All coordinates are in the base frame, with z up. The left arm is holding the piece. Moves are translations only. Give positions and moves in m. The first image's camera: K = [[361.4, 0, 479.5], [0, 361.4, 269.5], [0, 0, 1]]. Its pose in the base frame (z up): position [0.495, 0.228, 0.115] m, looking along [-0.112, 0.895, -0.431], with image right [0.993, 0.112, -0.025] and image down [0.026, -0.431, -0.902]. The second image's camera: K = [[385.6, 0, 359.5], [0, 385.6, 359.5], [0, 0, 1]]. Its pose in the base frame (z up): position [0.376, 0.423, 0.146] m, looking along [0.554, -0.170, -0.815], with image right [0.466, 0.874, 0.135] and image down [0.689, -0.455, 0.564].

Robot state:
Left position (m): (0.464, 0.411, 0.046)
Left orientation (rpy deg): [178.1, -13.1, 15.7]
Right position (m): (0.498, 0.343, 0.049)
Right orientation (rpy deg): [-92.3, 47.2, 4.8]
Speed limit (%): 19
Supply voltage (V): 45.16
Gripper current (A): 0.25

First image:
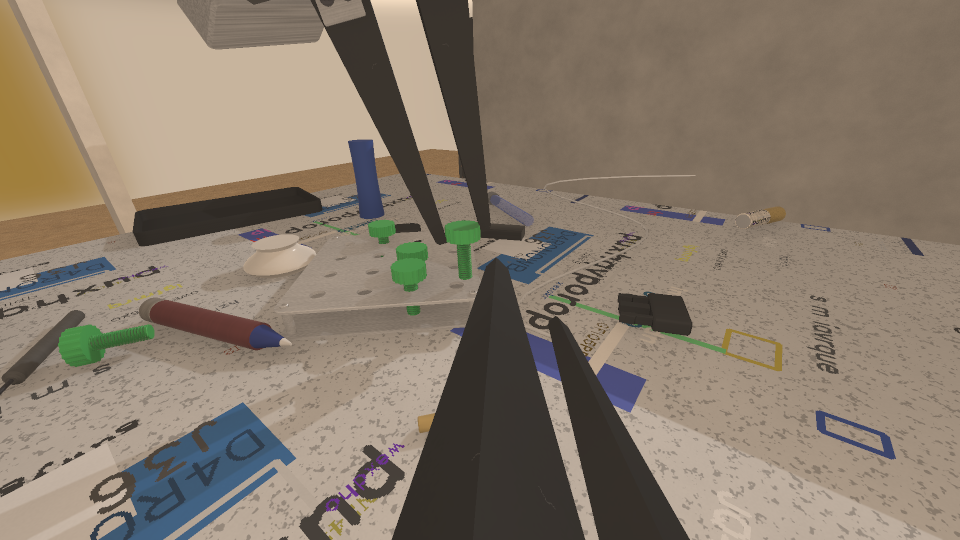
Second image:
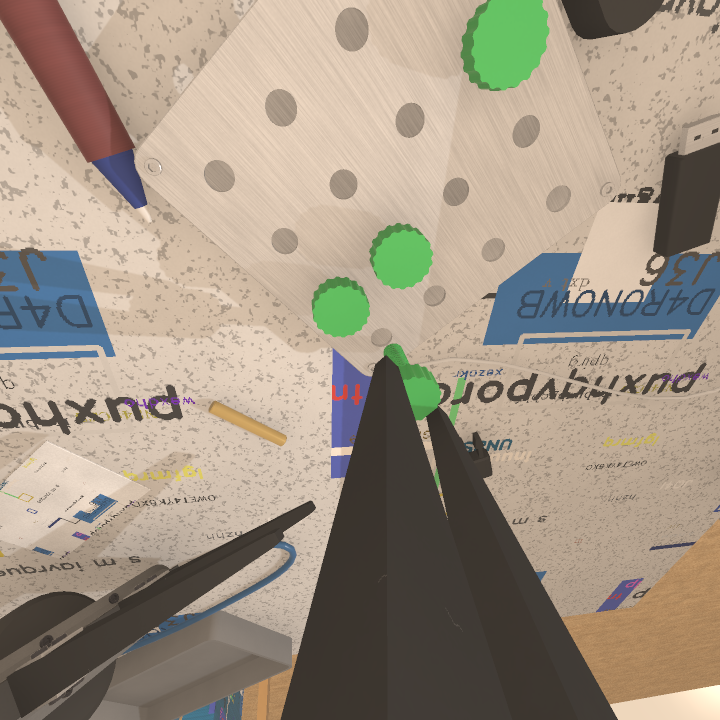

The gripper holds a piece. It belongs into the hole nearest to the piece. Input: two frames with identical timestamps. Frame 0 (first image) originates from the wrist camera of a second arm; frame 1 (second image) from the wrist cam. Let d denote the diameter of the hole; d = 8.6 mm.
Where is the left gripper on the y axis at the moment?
0.411
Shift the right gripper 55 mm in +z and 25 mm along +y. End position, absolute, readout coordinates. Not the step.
(0.498, 0.368, 0.104)
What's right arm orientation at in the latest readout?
[-92.3, 47.2, 4.8]
